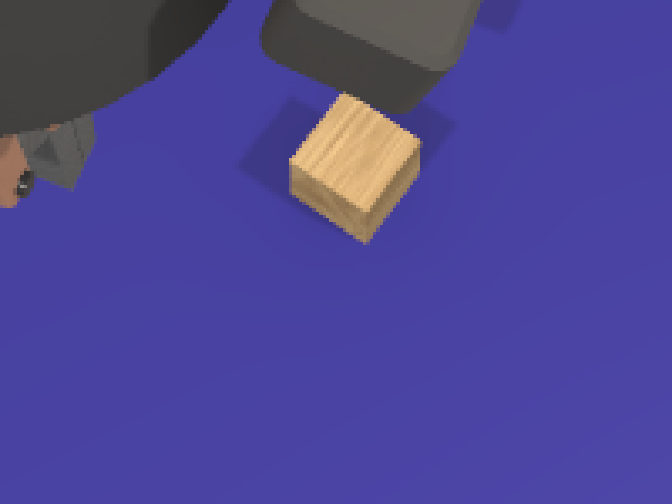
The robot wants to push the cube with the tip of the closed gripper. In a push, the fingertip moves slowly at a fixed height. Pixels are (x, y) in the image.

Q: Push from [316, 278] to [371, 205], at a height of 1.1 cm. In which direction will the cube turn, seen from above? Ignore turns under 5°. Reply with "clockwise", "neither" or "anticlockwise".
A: anticlockwise
